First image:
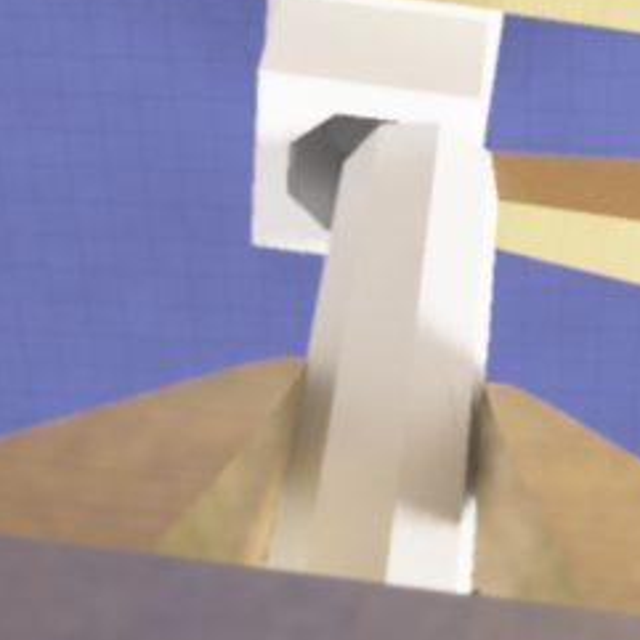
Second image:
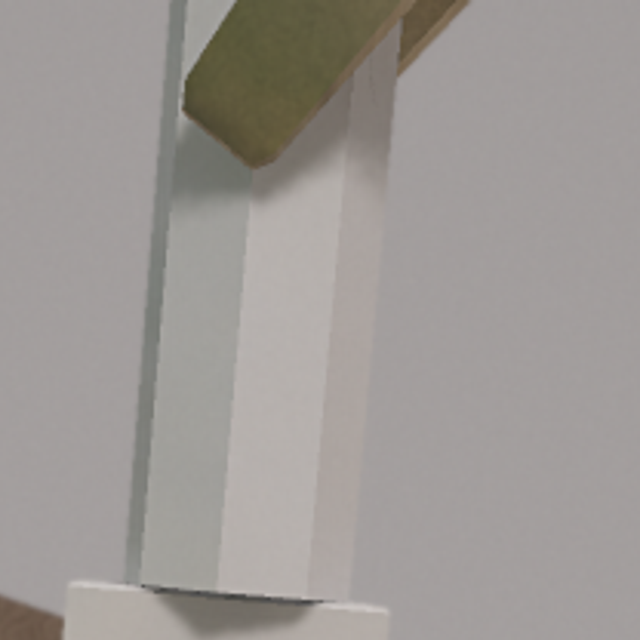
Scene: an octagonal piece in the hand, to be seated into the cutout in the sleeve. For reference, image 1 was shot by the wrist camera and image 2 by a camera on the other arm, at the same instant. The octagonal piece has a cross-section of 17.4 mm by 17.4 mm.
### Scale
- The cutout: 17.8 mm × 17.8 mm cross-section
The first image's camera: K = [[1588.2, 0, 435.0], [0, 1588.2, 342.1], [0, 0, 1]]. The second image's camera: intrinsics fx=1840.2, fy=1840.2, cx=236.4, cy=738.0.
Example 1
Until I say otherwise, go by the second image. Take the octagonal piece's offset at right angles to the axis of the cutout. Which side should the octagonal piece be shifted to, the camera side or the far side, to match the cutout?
The far side, 7.1 mm.
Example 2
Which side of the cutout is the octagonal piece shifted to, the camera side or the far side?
The camera side, 7.1 mm.
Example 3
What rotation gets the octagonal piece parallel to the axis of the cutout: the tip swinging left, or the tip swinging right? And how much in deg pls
0°
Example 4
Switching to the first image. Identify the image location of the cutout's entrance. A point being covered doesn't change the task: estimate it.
(361, 177)
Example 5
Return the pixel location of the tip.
(420, 182)
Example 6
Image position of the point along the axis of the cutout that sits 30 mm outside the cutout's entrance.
(331, 346)
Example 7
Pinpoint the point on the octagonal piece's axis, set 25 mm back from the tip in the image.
(402, 321)
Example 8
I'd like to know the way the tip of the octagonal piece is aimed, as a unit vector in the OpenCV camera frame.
[0.07, -0.67, 0.74]
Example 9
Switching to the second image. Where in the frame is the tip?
(234, 592)
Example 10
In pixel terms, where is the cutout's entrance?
(229, 592)
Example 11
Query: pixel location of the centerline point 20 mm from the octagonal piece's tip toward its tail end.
(256, 347)
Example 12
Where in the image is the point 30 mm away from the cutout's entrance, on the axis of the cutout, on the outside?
(259, 239)
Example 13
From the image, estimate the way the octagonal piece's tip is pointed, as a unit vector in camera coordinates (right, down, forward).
[-0.09, 0.99, 0.09]
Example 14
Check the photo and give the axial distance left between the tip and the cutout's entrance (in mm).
0.2
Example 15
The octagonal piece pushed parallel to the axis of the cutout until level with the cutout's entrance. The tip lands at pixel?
(234, 594)
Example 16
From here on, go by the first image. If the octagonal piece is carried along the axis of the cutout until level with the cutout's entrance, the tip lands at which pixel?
(420, 182)
